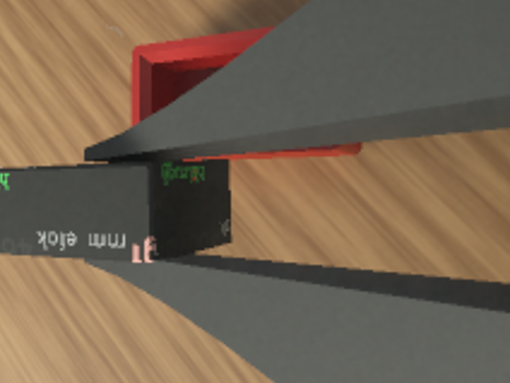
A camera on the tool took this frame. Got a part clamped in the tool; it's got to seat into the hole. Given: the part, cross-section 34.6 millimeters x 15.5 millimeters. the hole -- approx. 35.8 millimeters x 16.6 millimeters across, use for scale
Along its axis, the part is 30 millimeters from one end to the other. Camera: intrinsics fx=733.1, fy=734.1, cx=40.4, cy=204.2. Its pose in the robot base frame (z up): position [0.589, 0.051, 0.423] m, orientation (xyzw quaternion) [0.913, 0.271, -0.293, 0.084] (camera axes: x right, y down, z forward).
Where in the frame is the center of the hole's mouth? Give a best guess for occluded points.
[227, 93]
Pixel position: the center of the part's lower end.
[149, 200]
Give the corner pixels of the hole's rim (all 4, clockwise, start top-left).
[147, 61], [320, 40], [320, 129], [147, 139]
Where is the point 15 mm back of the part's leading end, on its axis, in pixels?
[108, 206]
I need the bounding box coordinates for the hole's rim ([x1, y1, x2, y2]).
[147, 40, 320, 139]
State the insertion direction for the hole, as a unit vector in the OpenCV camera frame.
[0.58, 0.01, 0.81]
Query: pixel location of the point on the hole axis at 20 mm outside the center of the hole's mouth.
[185, 78]
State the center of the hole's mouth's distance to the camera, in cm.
15.3 cm
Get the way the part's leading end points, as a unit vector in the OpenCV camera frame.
[0.62, -0.07, 0.78]
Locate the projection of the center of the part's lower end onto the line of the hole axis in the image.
[208, 86]
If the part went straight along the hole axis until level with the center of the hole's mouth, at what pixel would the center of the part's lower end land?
[170, 201]
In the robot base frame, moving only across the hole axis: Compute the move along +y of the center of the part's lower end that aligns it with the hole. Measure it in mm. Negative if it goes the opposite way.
25
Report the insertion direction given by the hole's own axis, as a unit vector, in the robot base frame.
[0.00, 0.00, -1.00]
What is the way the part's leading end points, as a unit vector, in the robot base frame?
[0.00, 0.09, -1.00]
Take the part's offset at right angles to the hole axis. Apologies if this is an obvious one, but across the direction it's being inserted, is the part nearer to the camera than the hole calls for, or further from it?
further
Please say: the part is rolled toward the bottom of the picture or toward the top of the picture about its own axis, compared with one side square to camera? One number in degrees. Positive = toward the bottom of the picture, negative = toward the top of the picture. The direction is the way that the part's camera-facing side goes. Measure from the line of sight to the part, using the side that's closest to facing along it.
7
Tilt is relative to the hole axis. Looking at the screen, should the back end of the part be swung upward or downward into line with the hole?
upward
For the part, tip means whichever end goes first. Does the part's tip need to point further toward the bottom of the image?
Yes
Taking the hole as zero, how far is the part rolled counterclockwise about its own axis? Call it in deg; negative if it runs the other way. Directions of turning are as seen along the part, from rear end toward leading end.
0
